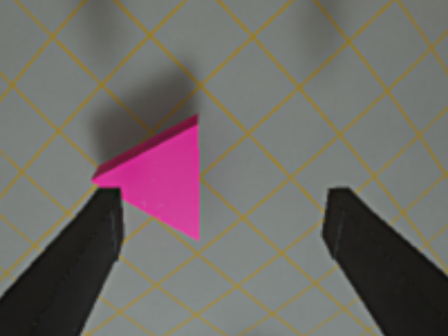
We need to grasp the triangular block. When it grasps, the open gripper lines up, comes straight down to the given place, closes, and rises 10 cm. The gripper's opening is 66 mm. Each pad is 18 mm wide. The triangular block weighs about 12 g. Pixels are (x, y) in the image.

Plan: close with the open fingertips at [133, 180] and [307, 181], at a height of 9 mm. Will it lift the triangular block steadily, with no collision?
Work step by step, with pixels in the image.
Way in: a finger hits the triangular block at [132, 204].
Answer: No.
